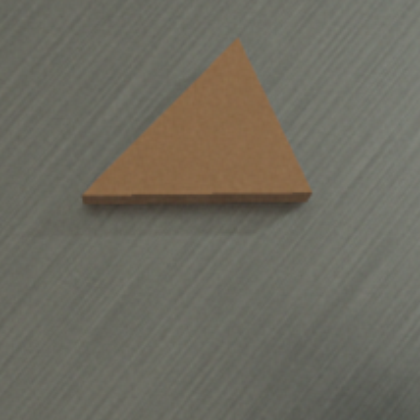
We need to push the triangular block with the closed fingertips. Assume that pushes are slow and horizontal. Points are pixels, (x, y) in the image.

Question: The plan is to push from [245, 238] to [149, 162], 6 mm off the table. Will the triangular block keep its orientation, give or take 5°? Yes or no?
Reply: No
